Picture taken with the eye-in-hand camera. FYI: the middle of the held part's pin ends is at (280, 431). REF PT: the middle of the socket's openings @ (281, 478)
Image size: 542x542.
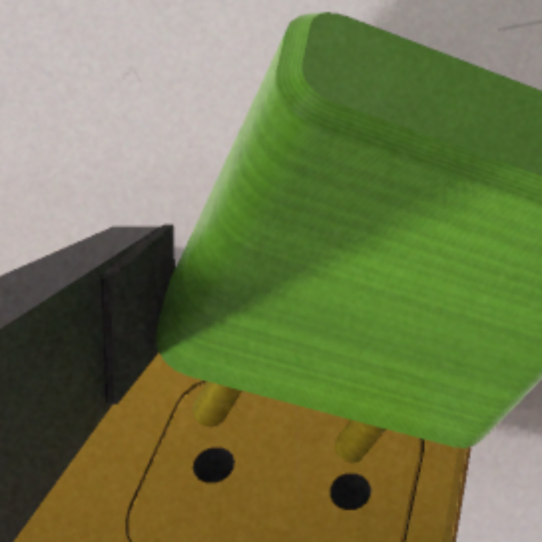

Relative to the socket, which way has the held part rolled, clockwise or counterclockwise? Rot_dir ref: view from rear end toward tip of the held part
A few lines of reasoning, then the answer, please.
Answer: Across its tip, its midline runs from (192, 408) to (363, 452)
Matched to the socket, that would run from (196, 395) to (361, 465)
So it's rolled about 9° counterclockwise
=> Counterclockwise
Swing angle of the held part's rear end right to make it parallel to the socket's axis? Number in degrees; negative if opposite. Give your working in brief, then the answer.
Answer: Tip at (280, 431)
50 mm back along its center line: (446, 191)
If it were straight, that would be at (268, 127)
The difference has a component of 172.7 px right
At about 10.17 px/mm, that's 172.7 / 10.17 = 17.0 mm
Its rear end leans asin(17.0 / 50) = 20° that way, so its tip points left
=> -20
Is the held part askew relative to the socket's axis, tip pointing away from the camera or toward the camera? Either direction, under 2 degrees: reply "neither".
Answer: Away
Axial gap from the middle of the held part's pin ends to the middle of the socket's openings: 10.5 mm
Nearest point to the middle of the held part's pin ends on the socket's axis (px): (279, 431)
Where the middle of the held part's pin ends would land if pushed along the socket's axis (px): (281, 477)
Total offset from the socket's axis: 0.0 mm
